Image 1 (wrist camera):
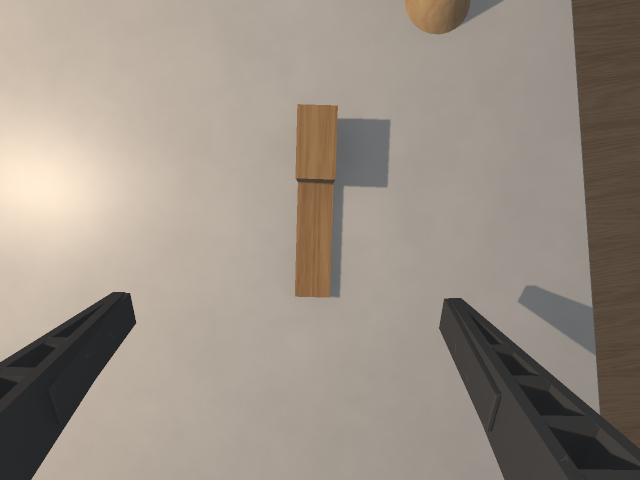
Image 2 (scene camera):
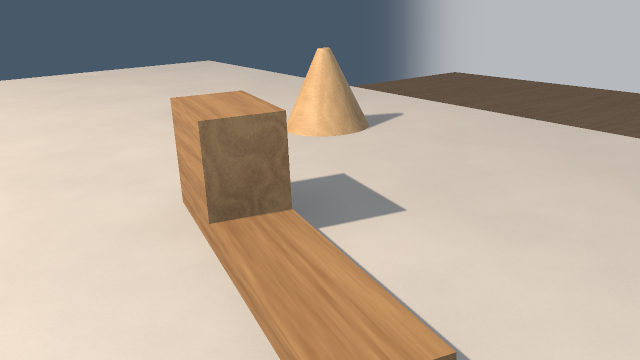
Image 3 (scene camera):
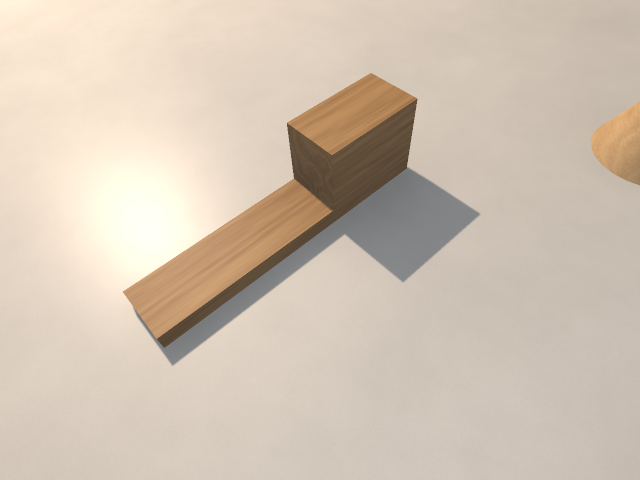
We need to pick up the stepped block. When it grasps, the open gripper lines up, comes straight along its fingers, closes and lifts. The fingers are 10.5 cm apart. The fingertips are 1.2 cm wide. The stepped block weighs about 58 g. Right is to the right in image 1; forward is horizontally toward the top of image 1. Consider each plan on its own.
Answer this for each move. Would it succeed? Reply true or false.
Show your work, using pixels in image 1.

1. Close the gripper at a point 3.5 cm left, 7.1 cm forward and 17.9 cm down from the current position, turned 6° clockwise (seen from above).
Open fingertips: [194, 157] and [327, 173]
Their height above the table: 2.5 cm
Way in: a finger hits the stepped block at [327, 179].
Answer: false

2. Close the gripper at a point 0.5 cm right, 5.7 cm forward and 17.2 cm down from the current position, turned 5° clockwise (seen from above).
Open fingertips: [243, 175] and [378, 188]
Their height above the table: 3.3 cm
Way in: clear.
The fingers overlap it by 1.1 cm from their tips.
Width at the pads: 2.9 cm
Once gripped, the pads press on it head-on.
Weight: about 58 g
Center of mass: [315, 173]
The pads can hold that.
Answer: true

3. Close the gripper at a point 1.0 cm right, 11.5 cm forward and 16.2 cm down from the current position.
Open fingertips: [245, 100] and [388, 103]
Their height above the table: 4.2 cm
Way in: clear.
The fingers overlap it by 0.4 cm from their tips.
Width at the pads: 2.9 cm
Once gripped, the pads press on it head-on.
Weight: about 58 g
Center of mass: [315, 173]
The pads can hold that.
Answer: true
